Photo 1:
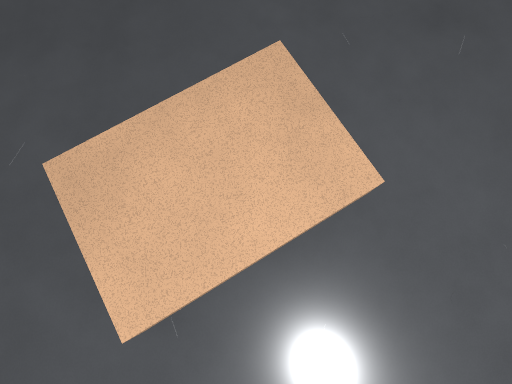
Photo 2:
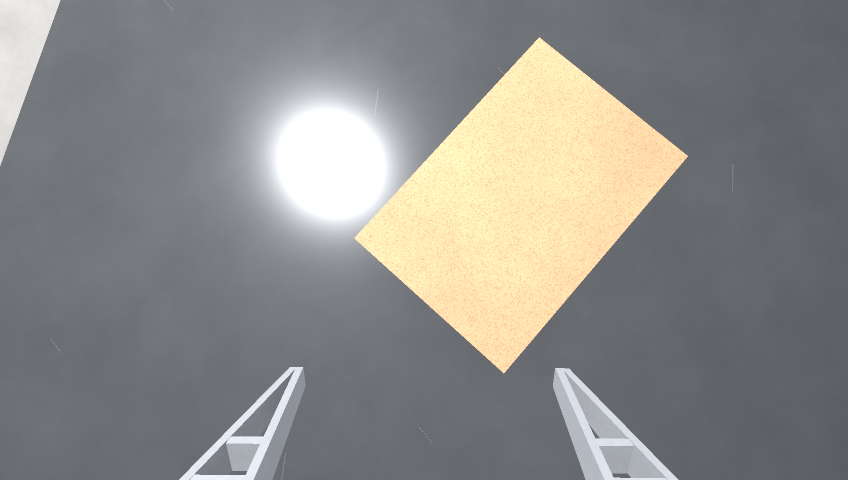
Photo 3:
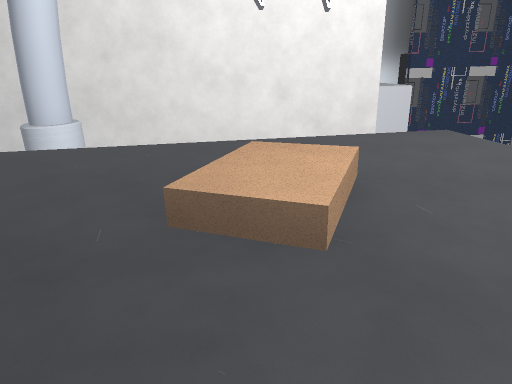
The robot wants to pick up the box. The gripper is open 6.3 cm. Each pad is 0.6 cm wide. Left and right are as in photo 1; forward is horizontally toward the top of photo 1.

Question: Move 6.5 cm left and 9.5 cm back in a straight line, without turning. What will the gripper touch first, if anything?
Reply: Nothing
